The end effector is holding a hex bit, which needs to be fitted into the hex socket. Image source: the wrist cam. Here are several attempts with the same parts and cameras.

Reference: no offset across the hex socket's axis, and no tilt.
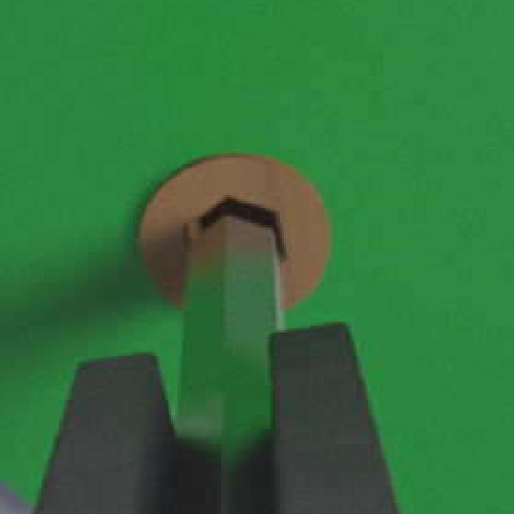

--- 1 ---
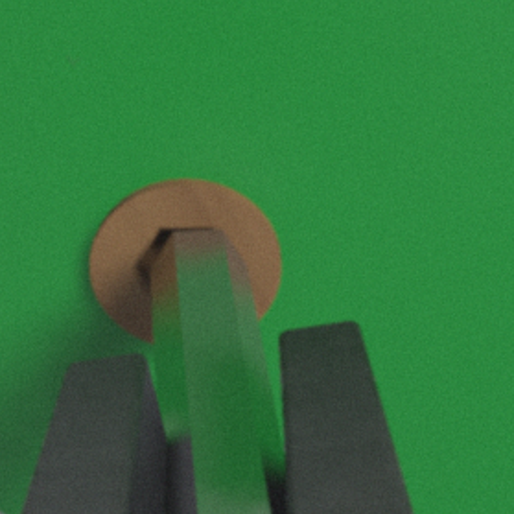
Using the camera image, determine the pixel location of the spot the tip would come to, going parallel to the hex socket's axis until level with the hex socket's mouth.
(198, 257)

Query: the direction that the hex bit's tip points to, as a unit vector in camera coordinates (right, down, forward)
[-0.12, -0.34, 0.93]

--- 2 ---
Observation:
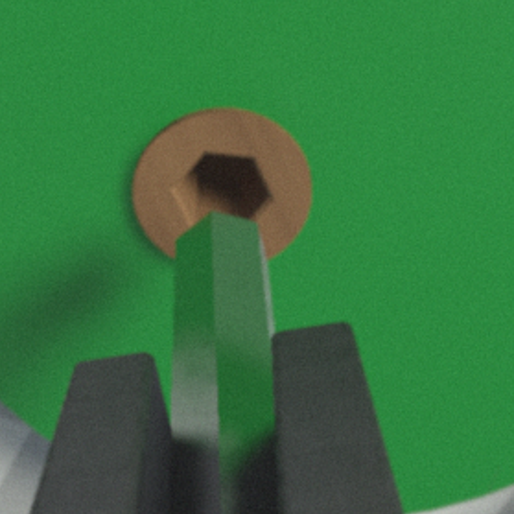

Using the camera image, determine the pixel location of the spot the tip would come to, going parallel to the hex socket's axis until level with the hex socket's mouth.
(222, 194)

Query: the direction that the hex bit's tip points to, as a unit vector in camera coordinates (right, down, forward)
[-0.06, -0.40, 0.92]

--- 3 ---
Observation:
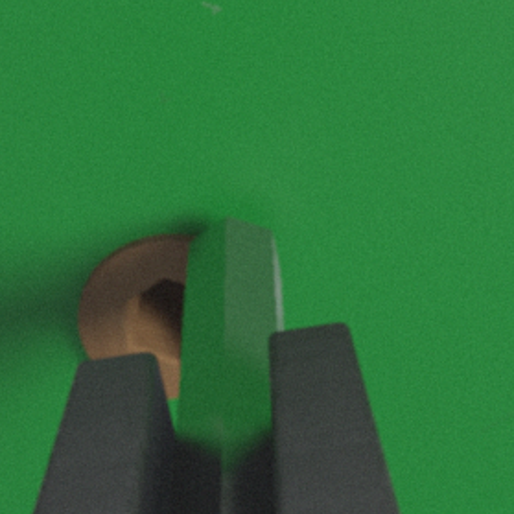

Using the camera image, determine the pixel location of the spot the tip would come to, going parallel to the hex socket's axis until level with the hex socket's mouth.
(234, 248)

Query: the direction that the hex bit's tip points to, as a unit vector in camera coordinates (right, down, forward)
[-0.02, -0.38, 0.93]

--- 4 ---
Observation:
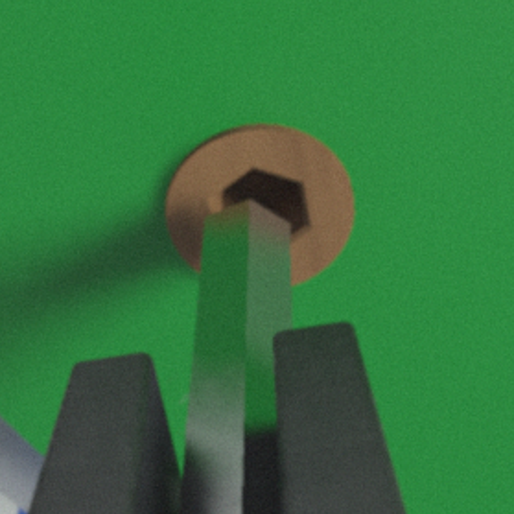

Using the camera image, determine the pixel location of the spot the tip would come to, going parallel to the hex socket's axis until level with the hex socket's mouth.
(244, 214)

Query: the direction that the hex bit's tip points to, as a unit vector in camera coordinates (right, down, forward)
[0.00, -0.43, 0.90]

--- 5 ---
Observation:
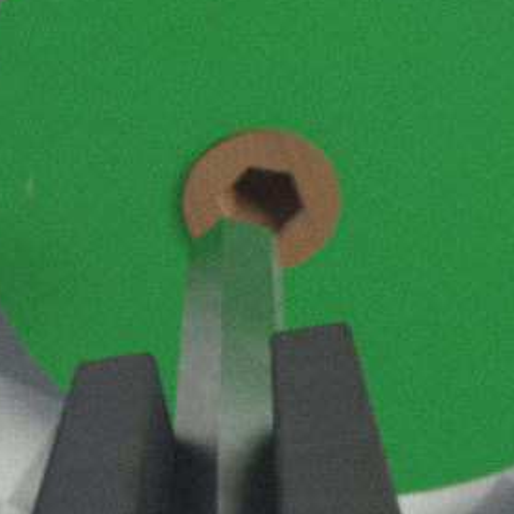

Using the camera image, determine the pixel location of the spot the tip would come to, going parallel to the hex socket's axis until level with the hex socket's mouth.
(235, 138)

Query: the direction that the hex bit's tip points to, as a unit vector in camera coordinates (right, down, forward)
[-0.02, -0.38, 0.93]

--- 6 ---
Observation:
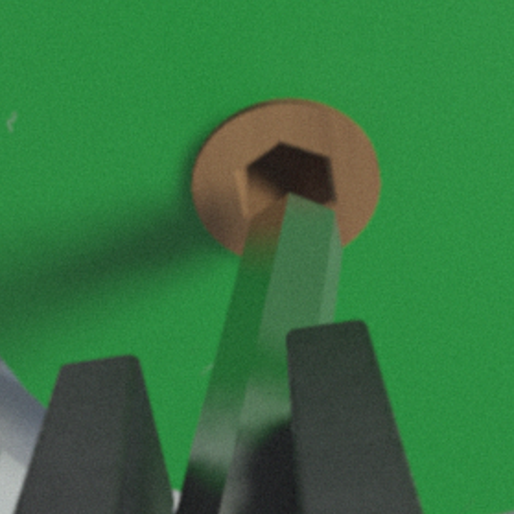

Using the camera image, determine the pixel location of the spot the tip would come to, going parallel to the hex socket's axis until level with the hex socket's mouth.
(294, 197)

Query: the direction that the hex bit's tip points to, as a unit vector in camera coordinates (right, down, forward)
[0.14, -0.45, 0.88]

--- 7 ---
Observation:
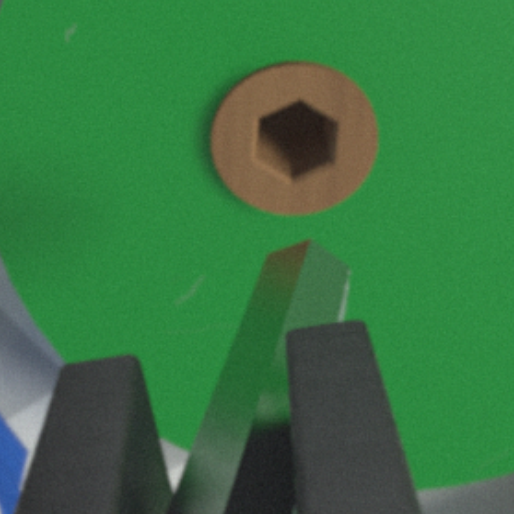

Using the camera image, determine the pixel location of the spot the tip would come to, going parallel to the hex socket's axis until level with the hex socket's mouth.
(296, 174)

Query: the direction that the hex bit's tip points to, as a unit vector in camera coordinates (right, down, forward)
[0.17, -0.28, 0.94]
